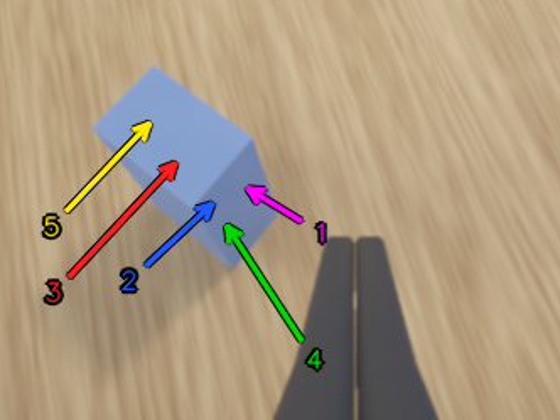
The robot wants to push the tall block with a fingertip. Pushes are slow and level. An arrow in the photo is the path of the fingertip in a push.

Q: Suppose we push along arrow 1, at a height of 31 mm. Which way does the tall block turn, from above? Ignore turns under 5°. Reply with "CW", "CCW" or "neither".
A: CCW
